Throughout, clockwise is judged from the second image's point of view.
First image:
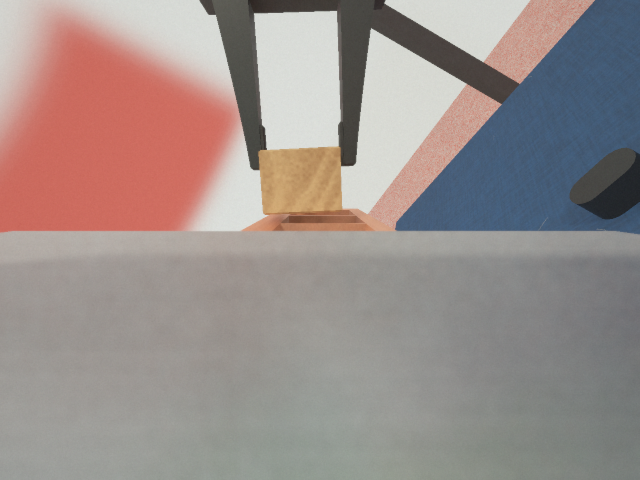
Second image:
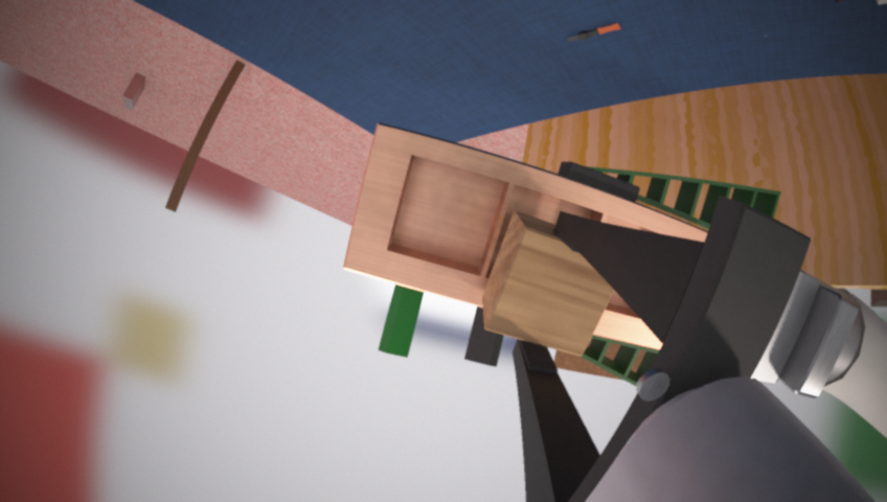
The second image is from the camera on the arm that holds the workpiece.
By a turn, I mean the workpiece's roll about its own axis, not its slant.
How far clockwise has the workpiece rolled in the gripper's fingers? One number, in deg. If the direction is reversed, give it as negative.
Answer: 4
